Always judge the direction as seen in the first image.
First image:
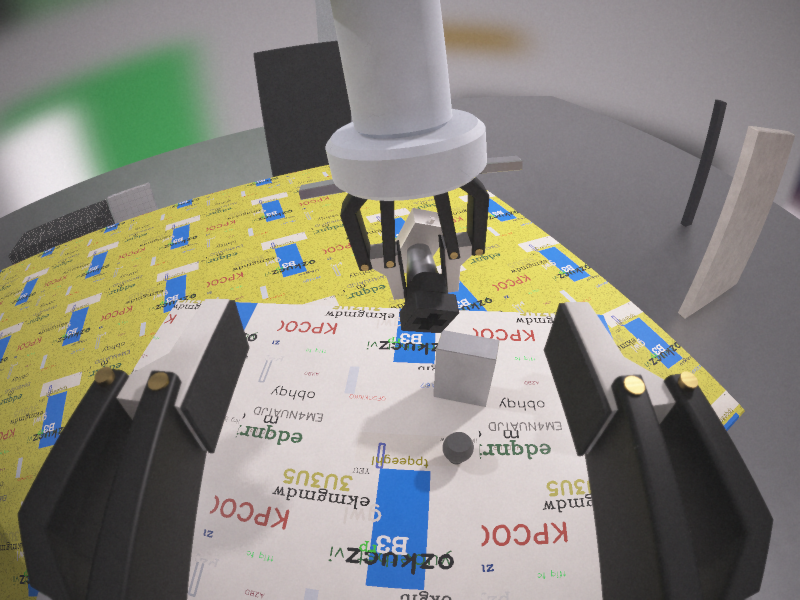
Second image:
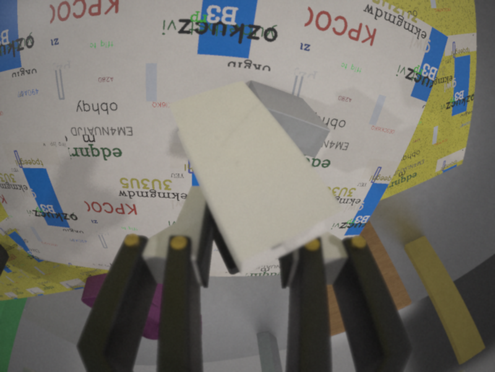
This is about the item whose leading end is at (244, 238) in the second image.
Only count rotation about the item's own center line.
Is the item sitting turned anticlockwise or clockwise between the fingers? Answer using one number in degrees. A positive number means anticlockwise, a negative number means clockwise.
-26
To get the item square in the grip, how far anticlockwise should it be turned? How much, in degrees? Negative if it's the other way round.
26
